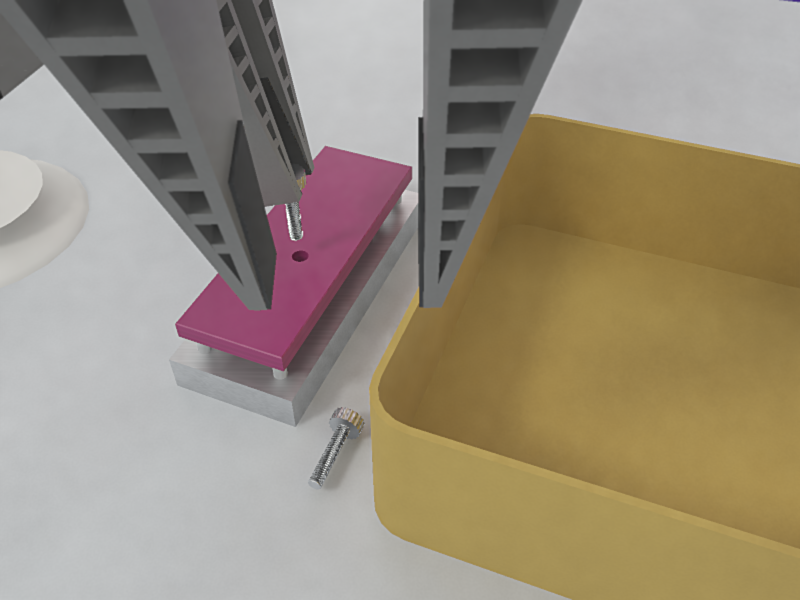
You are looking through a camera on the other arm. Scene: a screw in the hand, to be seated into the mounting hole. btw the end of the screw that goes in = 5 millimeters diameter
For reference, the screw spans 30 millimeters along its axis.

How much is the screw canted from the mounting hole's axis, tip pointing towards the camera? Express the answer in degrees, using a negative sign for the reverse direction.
0
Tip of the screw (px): (296,236)
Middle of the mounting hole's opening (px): (300,256)
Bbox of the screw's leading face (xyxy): [290, 232, 302, 240]
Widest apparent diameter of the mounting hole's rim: 17 px
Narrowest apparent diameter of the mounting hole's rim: 11 px
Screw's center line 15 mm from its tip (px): (292,205)
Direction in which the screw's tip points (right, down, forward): [0.00, 0.71, 0.71]
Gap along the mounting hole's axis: 10 mm
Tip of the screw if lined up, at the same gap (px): (297,236)
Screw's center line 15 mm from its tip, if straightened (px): (292,205)
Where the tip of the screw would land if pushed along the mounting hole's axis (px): (298,255)
